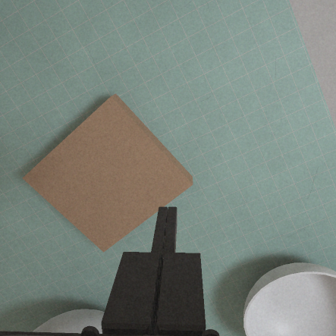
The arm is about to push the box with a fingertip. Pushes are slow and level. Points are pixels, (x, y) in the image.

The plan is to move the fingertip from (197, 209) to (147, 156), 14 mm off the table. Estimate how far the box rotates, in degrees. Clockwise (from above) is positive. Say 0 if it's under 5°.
-26
